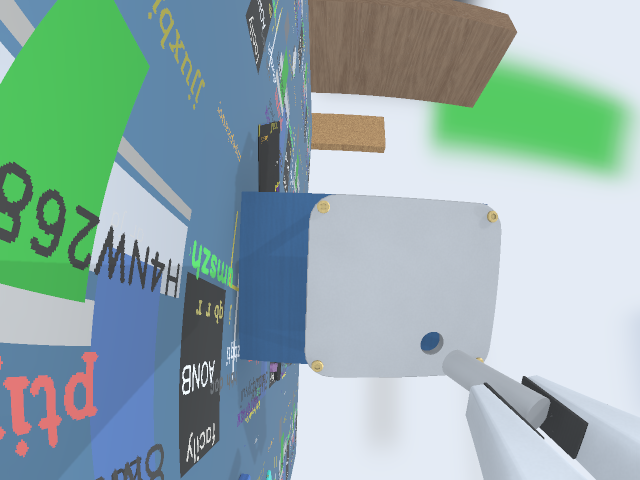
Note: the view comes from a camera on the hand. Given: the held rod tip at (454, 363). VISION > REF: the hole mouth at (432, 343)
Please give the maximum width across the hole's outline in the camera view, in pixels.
25 px

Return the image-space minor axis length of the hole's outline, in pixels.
21 px

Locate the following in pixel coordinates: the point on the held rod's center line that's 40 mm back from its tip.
(531, 411)

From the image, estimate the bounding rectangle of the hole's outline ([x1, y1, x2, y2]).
[420, 331, 443, 354]

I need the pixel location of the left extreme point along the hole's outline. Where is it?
(420, 344)

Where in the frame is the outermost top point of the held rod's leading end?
(455, 349)

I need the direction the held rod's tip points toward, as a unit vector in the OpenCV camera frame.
[-0.22, -0.04, 0.97]

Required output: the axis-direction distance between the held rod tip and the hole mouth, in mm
24.5 mm

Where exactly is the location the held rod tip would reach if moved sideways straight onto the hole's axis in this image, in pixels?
(452, 365)

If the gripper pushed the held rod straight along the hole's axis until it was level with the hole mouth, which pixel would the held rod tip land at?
(433, 341)

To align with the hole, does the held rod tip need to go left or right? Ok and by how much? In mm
left, 0.6 mm

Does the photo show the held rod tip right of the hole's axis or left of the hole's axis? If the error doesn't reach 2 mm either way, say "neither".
neither

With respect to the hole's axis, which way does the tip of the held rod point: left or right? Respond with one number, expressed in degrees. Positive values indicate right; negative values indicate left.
-13

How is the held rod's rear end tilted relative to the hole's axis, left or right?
right

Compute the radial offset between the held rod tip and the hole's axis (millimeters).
0.9 mm
